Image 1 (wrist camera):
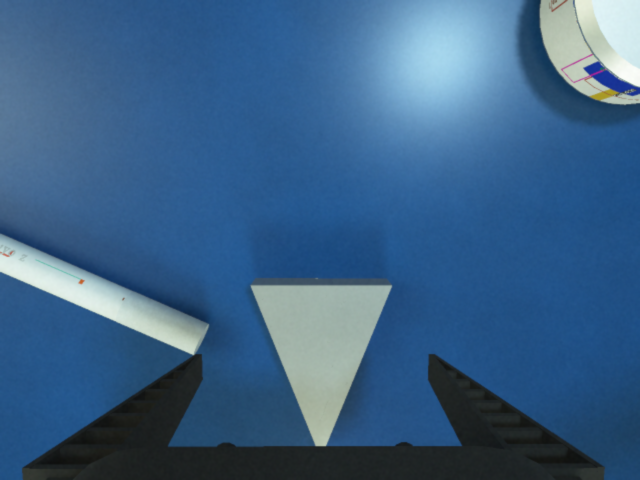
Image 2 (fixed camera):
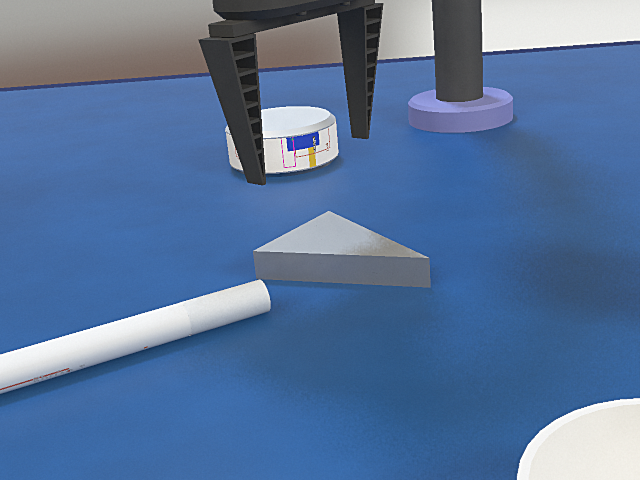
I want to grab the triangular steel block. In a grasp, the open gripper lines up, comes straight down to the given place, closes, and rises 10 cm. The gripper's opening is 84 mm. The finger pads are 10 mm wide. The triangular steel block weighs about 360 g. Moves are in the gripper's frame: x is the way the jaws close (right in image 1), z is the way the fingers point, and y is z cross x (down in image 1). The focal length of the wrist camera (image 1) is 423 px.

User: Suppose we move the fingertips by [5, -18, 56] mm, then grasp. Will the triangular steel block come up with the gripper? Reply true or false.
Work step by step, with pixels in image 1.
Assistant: Open fingertips: [241, 284] and [409, 285]
Their height above the table: 4 mm
Way in: clear.
The fingers overlap it by 12 mm from their tips.
Width at the pads: 66 mm
Once gripped, the pads press on it head-on.
Weight: about 360 g
Center of mass: [321, 339], 27 mm horizontally from the middle of where it's gripped
The pads can hold that.
Answer: true

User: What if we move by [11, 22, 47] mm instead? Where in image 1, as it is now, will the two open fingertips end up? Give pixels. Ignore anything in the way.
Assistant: [251, 369] and [422, 369]

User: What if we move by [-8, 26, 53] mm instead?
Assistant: [216, 370] and [383, 371]

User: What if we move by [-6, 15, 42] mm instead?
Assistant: [215, 360] and [392, 360]

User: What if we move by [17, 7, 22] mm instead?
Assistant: [256, 359] and [453, 359]

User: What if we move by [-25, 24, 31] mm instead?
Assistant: [165, 390] and [352, 390]
